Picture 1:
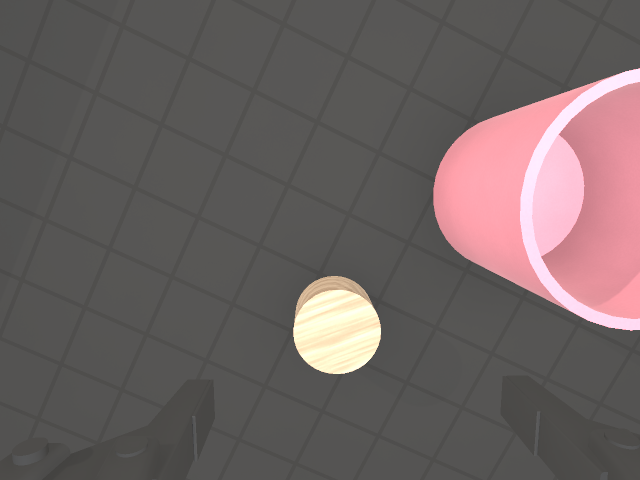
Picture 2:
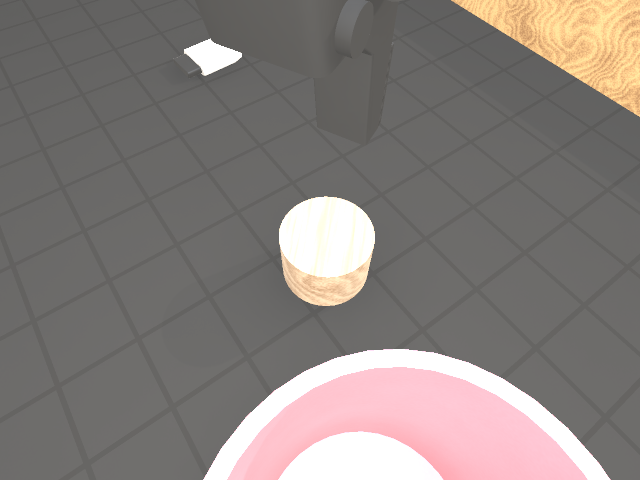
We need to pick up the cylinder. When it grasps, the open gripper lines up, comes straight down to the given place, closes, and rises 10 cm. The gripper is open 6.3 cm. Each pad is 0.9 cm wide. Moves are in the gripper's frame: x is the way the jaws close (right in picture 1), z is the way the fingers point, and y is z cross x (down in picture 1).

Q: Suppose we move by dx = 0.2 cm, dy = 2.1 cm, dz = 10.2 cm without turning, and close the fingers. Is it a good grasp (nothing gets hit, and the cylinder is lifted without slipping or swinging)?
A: Yes

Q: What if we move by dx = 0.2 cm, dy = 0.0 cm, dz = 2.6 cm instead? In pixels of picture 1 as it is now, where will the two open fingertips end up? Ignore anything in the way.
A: [241, 350] and [466, 348]

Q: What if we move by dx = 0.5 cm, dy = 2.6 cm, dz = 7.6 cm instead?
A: [271, 362] and [426, 360]

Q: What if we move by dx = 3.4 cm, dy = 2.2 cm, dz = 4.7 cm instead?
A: [349, 389] and [535, 386]
